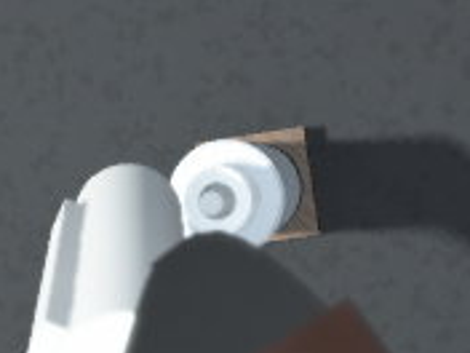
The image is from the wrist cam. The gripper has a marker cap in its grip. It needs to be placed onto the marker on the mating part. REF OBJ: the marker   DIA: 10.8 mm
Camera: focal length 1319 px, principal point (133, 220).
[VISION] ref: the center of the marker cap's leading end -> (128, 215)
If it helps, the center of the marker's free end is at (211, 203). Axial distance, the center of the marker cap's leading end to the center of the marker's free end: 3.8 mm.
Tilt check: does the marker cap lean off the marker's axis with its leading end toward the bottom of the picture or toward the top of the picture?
Up
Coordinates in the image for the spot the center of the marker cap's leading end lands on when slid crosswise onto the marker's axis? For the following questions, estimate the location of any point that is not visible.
(208, 204)
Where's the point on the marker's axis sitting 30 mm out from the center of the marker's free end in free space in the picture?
(181, 212)
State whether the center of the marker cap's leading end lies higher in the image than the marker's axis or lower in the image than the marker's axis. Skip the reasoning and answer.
Lower
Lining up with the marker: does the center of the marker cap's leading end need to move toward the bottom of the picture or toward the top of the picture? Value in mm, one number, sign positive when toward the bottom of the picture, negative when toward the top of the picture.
-1.5
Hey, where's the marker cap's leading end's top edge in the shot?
(128, 163)
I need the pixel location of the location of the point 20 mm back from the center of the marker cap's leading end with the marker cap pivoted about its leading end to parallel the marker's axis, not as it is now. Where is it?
(99, 222)
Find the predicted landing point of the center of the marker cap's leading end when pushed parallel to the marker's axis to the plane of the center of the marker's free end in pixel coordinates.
(133, 213)
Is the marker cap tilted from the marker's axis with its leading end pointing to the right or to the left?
Left
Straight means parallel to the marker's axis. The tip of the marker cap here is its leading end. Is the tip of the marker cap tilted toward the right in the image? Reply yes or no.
no
